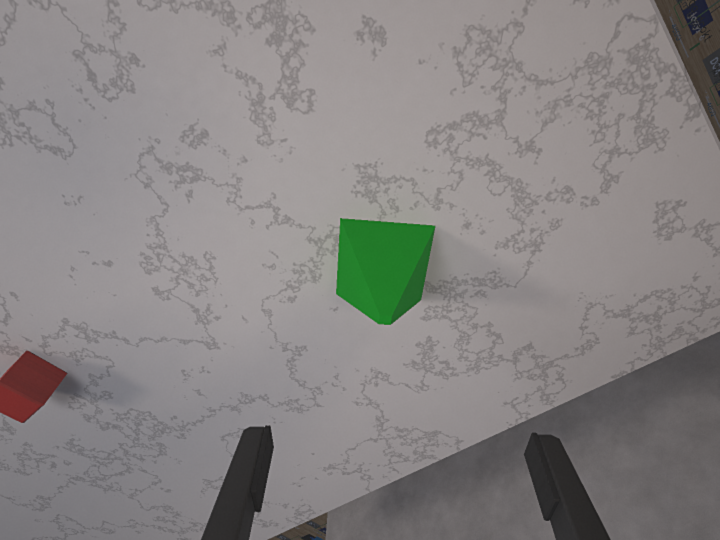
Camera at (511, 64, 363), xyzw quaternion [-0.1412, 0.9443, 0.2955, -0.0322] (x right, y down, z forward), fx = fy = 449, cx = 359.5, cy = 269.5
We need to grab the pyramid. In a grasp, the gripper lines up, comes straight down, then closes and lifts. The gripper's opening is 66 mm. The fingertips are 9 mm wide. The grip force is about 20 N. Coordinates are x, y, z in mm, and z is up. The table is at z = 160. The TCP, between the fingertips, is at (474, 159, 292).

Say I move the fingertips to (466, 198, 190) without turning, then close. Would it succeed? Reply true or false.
true
